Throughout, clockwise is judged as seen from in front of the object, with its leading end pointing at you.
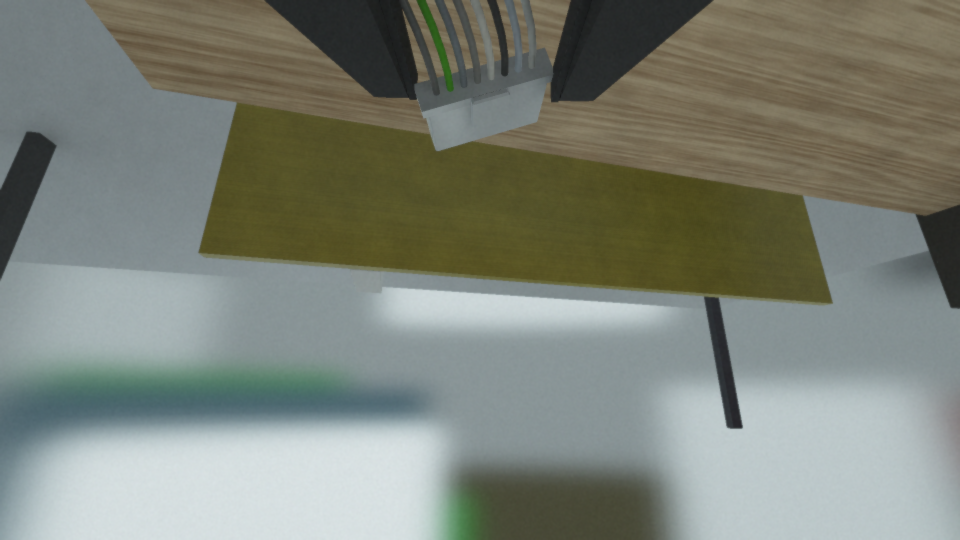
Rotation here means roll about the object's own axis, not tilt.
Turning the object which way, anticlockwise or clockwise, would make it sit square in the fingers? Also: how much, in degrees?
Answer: anticlockwise, 19°
